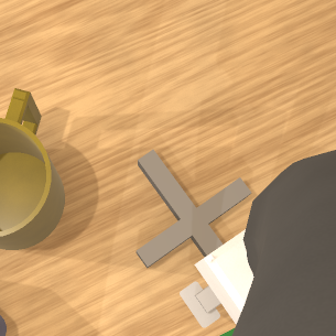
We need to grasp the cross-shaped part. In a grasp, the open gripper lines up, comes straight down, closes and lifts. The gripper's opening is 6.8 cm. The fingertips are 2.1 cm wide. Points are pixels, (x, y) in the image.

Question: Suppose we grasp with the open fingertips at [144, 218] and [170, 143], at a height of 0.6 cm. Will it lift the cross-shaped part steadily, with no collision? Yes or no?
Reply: Yes
